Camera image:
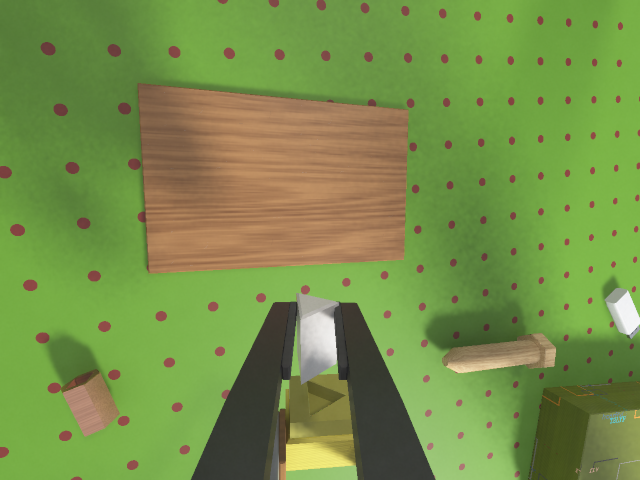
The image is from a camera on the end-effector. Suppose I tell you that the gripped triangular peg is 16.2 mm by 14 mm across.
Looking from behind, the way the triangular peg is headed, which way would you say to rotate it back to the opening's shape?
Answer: Clockwise.

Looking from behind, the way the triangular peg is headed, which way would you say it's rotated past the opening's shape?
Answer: Counterclockwise.

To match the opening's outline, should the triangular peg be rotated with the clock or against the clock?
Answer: with

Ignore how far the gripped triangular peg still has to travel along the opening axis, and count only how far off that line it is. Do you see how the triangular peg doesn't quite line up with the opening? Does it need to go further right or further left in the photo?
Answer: It needs to go further right.

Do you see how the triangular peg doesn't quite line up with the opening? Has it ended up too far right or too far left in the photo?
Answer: It's ended up too far left.

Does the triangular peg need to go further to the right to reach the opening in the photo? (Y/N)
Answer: Y

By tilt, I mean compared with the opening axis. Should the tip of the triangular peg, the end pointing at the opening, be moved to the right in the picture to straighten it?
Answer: No
